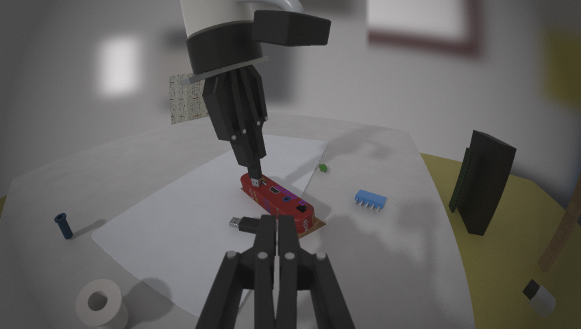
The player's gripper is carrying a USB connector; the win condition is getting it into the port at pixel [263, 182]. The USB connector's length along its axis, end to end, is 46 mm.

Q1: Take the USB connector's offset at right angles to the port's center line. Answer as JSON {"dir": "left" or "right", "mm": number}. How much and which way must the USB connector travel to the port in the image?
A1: {"dir": "right", "mm": 9.0}
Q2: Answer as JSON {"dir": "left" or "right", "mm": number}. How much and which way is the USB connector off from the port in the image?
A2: {"dir": "left", "mm": 9.0}
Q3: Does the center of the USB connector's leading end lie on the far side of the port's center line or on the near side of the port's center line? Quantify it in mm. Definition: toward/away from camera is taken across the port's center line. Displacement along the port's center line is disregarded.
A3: Hard to tell from this view: probably between 10.0 mm to the near side and 0.0 mm. A closer look or another angle would help.
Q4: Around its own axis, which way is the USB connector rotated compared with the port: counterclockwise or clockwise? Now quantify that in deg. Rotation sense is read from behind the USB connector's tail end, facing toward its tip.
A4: Can't tell exactly from this view: somewhere between 7 degrees counterclockwise and 53 degrees counterclockwise. I'd look again from closer, or from another side.
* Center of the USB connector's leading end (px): [256, 185]
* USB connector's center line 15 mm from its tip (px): [255, 175]
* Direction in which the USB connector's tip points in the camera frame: [0.07, 0.92, 0.38]
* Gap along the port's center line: 0.5 mm
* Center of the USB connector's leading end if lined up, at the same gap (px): [263, 182]
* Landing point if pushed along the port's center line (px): [257, 186]
